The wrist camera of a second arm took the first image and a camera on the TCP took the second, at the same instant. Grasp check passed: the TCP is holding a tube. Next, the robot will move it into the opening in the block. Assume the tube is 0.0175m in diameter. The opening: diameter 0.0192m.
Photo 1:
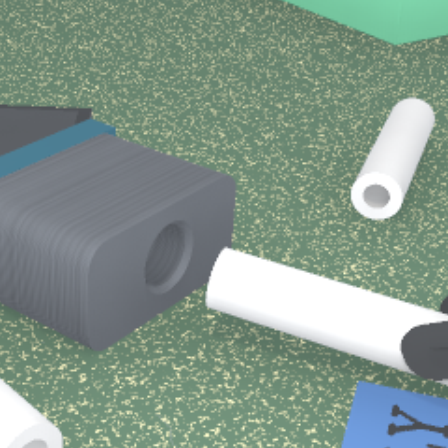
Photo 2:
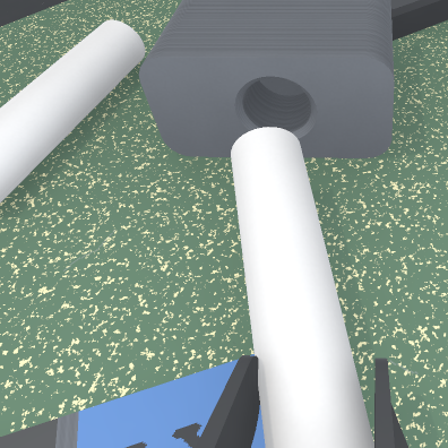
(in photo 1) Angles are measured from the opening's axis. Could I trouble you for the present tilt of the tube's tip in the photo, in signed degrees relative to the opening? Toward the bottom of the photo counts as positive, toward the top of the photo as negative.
+5°
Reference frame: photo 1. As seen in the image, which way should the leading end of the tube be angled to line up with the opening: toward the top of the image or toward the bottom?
top
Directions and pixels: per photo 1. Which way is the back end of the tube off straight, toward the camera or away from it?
Away from the camera, by 16°.
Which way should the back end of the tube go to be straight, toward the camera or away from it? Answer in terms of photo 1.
Toward the camera, by 16°.
